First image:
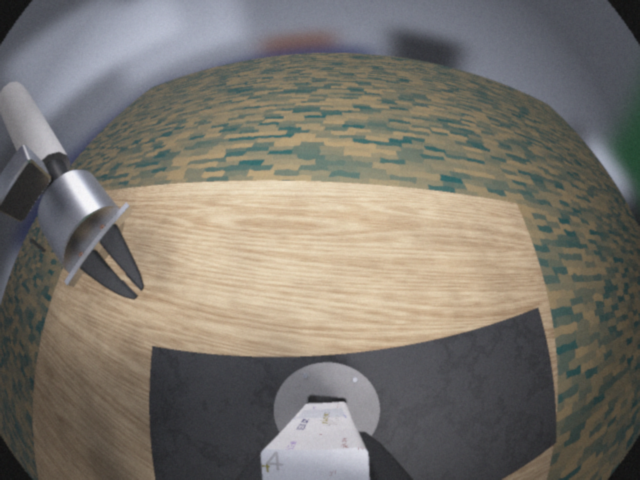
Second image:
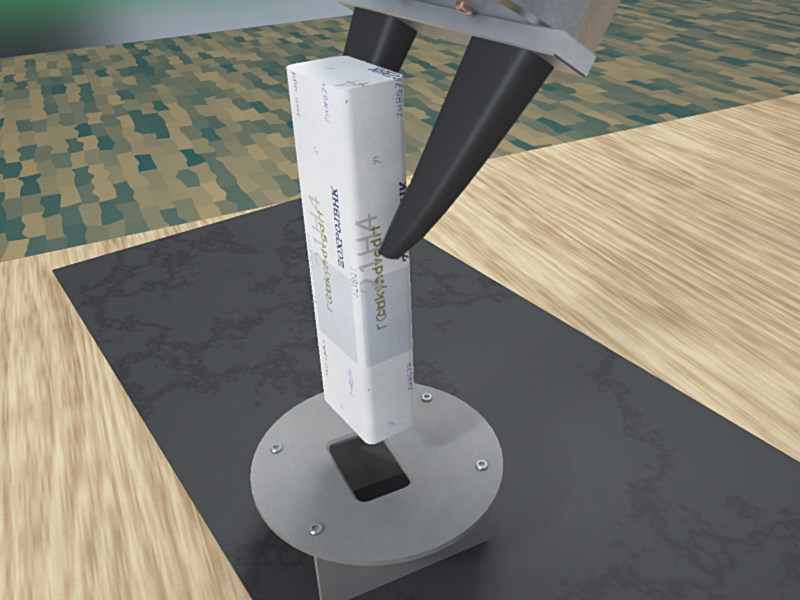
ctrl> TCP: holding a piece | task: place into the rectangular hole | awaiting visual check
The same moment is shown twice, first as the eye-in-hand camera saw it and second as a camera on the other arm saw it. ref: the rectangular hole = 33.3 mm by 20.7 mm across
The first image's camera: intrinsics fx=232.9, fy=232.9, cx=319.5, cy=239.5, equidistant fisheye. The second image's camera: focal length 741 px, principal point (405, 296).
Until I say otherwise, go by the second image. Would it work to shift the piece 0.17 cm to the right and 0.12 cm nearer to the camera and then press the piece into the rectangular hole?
No. That move goes the wrong way. Roll the piece 9 degrees clockwise, as seen from its rear end. Shift the piece 0.17 cm to the left and 0.12 cm nearer to the camera. Then guide it straight in.
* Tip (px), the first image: (325, 414)
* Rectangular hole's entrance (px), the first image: (326, 408)
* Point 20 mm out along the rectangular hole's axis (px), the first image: (325, 411)
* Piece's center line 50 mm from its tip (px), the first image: (323, 429)
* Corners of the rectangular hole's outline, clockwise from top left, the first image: (308, 395), (346, 398), (344, 420), (305, 416)
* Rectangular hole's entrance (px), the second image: (368, 462)
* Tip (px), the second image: (368, 409)
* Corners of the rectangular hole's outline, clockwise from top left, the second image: (325, 443), (375, 426), (413, 482), (359, 502)
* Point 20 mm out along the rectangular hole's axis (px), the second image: (364, 420)
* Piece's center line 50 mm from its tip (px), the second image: (359, 286)
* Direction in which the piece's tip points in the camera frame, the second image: [0.03, 0.86, 0.52]
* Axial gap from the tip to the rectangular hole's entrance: 2.37 cm
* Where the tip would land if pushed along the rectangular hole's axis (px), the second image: (372, 459)
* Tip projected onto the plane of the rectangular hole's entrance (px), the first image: (326, 410)
